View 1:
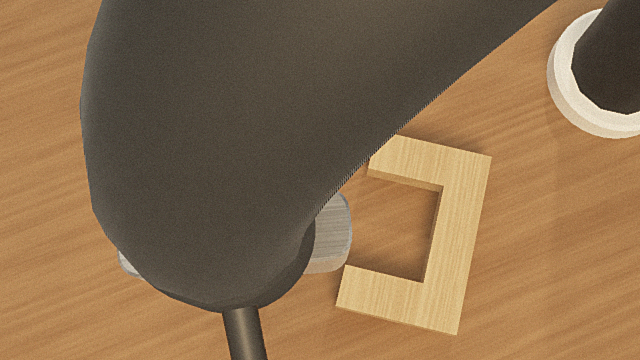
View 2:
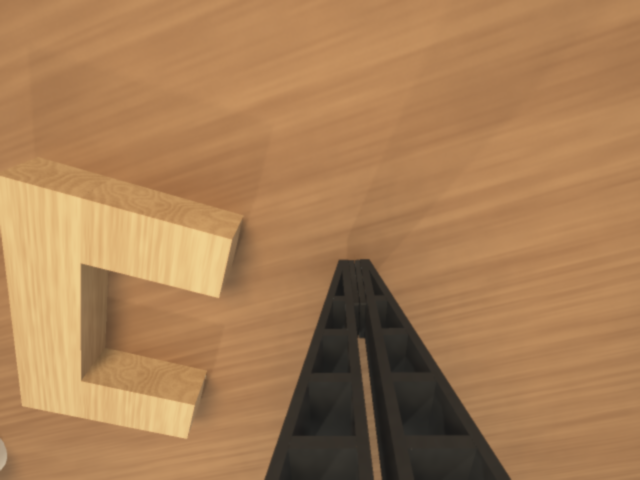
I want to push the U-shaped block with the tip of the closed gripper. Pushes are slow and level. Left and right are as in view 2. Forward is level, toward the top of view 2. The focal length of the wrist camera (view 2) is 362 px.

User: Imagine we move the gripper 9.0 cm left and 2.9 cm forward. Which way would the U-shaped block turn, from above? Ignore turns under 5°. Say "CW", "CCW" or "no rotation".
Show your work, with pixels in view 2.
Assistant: The push goes from (353, 275) to (123, 209).
In view 2, it goes mostly left.
The center of mass is at (105, 314). Projected to the push's height, it's at (112, 306).
The push's line passes above the center of mass.
Pushing left, above the center of mass, turns it counterclockwise.
Answer: CCW

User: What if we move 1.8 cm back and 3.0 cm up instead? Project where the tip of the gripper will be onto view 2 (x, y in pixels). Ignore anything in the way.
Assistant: (357, 362)

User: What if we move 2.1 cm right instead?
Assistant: (404, 275)

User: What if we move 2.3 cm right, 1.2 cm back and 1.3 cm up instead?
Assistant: (411, 319)

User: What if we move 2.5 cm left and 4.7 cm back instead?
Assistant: (298, 356)

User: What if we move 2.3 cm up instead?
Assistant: (357, 310)
